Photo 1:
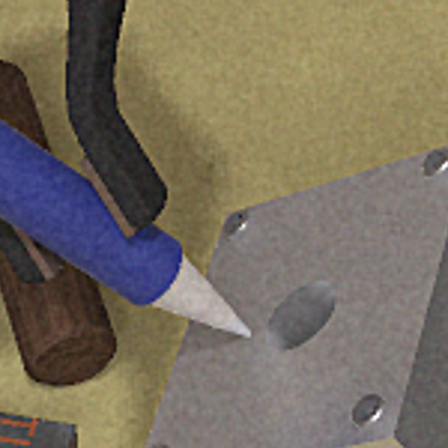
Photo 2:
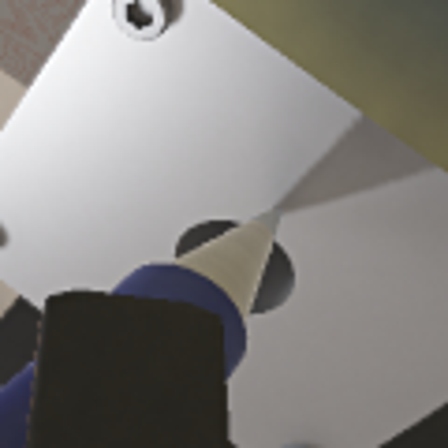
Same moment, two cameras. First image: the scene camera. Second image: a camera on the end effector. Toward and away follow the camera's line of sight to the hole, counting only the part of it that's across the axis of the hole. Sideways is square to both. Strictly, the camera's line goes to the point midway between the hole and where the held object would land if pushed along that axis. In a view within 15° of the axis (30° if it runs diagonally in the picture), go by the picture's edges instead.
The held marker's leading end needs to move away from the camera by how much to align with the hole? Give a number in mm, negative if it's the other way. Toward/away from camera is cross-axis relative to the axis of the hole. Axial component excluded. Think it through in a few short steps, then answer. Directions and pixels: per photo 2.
Photo 2: leading end at (276, 212), hole at (233, 269)
Photo 1: leading end at (248, 334), hole at (301, 315)
Let g be the gap along the axis, d the offset away from photo 2's camera, and s the offset to the right in photo 2
s ≈ 1.6 mm
In photo 2 it looks -8.1 mm out along the axis: 0.7 g + 0.72 d - 0.01 s = -8.1
In photo 1 it looks 4.2 mm out along the axis: 0.84 g - 0.28 d + 0.47 s = 4.2
Solving: g = 0.3 mm, d = -11.5 mm
=> 11.5
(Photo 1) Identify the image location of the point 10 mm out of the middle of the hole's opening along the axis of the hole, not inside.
(267, 281)
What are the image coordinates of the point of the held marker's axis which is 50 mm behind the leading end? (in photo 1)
(49, 201)
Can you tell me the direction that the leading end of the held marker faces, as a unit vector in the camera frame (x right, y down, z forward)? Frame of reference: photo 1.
[0.70, 0.50, 0.52]
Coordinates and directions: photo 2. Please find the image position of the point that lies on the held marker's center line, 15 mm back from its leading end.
(222, 276)
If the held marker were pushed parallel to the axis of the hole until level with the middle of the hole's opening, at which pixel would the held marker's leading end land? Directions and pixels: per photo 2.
(277, 210)
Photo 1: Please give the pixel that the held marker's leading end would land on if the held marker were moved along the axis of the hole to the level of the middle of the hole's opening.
(249, 335)
